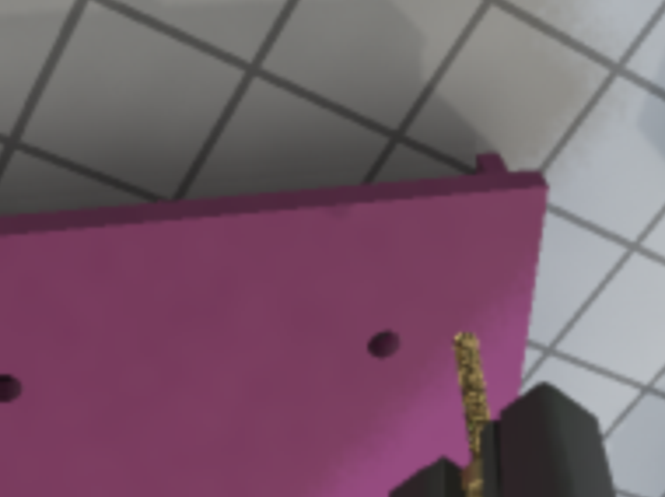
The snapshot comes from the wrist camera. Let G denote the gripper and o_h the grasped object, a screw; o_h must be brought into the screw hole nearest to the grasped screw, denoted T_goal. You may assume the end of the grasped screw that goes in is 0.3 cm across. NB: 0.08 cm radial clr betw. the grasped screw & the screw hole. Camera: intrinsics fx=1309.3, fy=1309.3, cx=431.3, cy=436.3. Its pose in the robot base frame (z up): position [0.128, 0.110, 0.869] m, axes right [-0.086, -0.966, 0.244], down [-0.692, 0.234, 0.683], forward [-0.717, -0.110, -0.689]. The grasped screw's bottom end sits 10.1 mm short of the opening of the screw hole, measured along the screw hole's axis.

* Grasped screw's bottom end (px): [464, 339]
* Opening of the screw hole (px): [384, 344]
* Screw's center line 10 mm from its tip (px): [475, 404]
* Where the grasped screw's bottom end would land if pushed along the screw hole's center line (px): [444, 289]
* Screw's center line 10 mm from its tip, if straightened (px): [487, 393]
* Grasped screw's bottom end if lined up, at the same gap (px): [402, 396]
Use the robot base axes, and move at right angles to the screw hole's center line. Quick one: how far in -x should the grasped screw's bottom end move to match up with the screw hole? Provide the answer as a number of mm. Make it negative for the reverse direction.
+6.9
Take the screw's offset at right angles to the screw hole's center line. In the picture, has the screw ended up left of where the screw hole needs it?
No
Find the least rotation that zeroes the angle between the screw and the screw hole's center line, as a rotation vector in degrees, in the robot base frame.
[9, 8, 0]
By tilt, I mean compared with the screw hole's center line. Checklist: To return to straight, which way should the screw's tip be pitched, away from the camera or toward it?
The tip should be pitched 6° away from the camera.
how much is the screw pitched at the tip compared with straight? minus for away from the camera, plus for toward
+6°
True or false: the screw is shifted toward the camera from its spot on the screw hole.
True
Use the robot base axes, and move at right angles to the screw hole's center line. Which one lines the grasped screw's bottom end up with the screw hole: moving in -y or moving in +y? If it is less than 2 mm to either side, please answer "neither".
+y
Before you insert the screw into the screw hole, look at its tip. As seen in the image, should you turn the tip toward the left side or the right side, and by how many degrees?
The left side, 10 degrees
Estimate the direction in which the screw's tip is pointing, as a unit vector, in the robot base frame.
[0.14, -0.15, -0.98]
